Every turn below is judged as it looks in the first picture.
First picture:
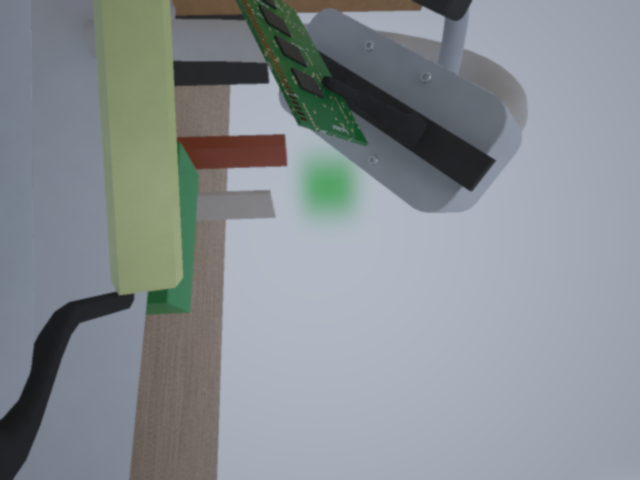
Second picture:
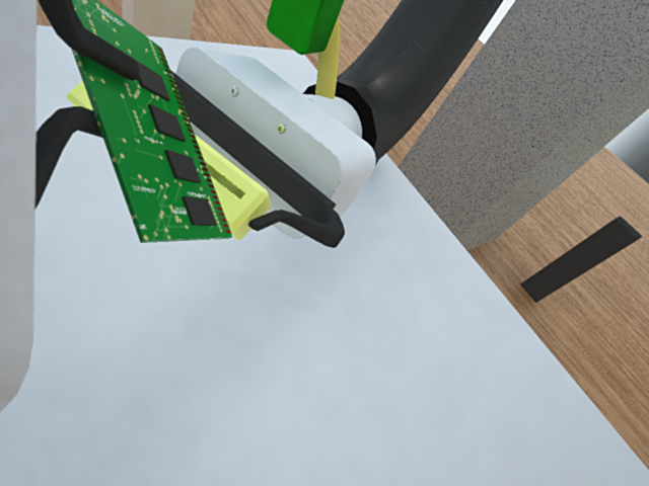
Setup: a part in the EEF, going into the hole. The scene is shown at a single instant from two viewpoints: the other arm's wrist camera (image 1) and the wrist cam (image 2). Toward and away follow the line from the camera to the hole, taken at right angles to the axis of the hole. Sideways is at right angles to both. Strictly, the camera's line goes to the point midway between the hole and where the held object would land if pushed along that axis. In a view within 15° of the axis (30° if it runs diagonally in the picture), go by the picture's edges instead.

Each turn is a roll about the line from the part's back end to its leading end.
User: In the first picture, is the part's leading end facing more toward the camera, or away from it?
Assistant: Toward
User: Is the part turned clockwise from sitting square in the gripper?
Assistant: Yes
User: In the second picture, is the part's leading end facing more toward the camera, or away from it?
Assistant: Away
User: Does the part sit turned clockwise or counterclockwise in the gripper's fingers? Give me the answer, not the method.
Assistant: Clockwise
